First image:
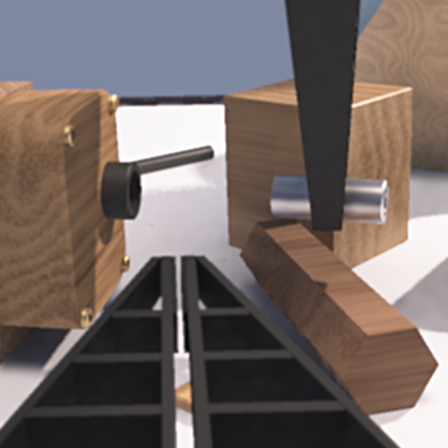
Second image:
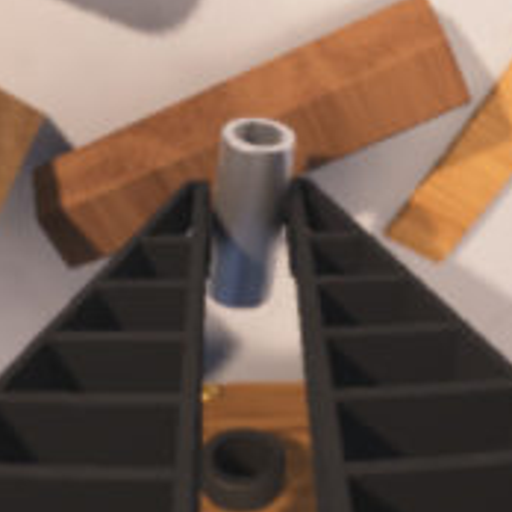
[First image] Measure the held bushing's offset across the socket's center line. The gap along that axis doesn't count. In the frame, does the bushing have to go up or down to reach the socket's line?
It has to go up in the frame.
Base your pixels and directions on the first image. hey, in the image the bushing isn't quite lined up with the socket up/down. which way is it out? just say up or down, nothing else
down
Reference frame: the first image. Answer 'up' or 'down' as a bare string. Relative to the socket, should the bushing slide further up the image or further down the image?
up
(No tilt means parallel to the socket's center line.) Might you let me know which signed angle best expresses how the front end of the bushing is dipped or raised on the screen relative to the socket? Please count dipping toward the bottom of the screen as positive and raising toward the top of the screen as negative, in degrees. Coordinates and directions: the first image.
-2°
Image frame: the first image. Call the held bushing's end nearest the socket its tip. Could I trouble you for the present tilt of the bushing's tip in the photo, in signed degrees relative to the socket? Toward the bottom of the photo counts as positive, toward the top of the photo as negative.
-2°
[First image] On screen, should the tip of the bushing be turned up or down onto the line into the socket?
down
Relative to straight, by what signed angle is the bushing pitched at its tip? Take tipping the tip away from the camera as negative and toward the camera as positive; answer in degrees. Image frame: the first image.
-7°
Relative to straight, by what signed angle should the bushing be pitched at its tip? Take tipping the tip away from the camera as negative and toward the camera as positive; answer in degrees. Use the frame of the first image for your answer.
+7°
